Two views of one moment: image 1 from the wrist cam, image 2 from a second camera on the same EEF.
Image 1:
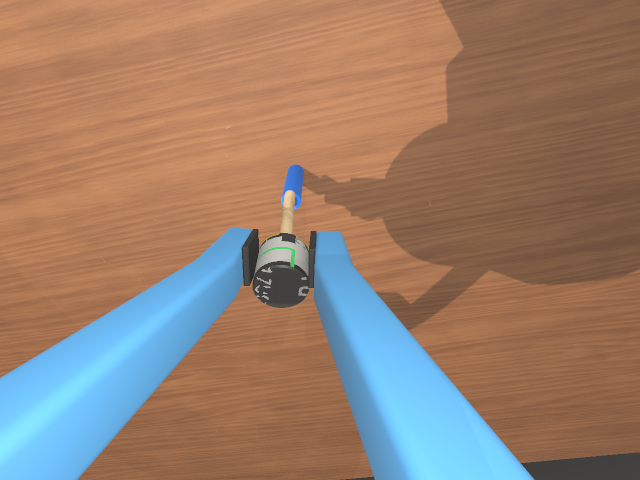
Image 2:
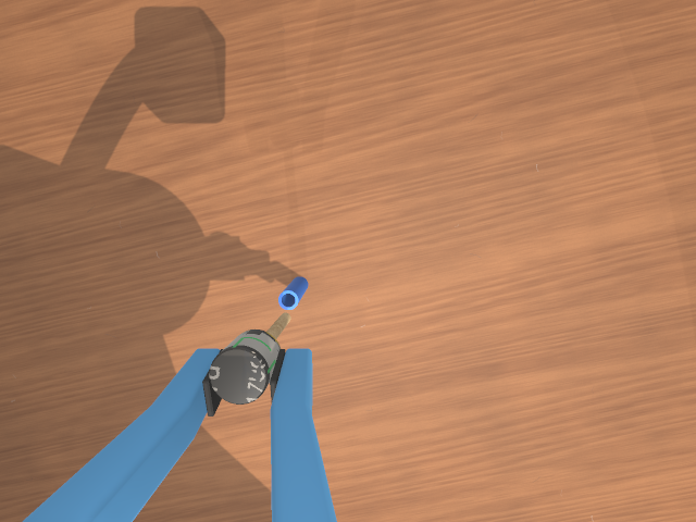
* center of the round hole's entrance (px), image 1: [291, 201]
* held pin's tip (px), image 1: [290, 195]
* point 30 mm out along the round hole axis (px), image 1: [285, 234]
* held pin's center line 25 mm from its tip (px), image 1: [287, 223]
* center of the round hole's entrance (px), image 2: [288, 300]
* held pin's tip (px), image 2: [285, 317]
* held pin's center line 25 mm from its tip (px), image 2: [271, 335]
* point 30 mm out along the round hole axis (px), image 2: [274, 319]
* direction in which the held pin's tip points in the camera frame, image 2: [0.05, -0.11, 0.99]
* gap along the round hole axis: 6.8 mm
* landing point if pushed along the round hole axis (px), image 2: [288, 313]
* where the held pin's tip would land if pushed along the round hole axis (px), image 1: [291, 188]

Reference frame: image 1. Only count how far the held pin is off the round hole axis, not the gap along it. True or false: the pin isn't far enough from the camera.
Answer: True

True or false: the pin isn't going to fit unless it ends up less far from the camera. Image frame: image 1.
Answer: False

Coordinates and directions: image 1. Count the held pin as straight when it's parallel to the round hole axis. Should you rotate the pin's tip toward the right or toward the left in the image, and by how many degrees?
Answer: Toward the right, 2°
